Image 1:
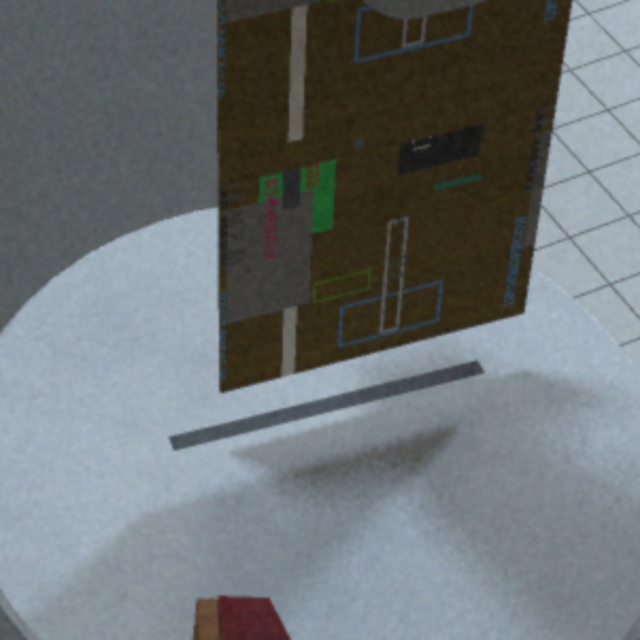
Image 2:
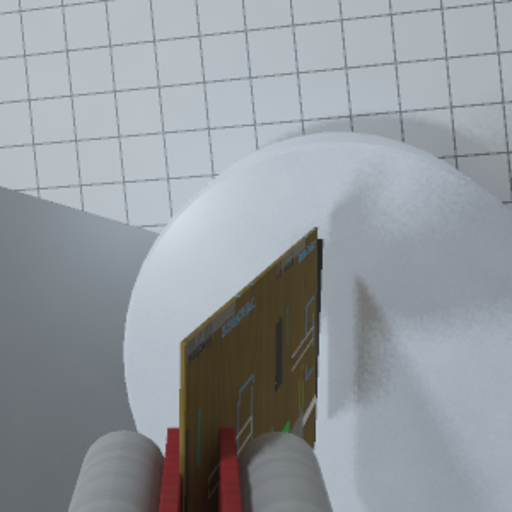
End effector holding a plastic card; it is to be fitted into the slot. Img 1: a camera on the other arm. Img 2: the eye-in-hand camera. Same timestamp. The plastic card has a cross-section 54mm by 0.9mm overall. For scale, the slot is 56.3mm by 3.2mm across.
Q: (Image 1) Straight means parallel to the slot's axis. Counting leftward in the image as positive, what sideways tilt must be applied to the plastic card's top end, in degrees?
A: -5°

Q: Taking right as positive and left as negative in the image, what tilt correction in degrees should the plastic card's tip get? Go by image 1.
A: -5°

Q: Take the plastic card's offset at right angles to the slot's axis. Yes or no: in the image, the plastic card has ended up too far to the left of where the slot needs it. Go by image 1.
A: No

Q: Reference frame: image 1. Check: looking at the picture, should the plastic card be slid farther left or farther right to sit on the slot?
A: Farther left

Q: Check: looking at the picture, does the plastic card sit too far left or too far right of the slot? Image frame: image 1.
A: Too far right

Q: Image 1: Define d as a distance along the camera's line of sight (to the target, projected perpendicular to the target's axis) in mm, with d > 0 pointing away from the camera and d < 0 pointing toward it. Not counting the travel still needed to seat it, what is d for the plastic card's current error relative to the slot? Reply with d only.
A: 3

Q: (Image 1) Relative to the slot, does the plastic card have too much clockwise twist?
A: No.

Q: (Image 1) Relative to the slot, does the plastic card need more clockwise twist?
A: Yes.

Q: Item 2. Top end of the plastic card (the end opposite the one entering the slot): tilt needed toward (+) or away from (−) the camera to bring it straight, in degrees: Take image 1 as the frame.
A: 9°
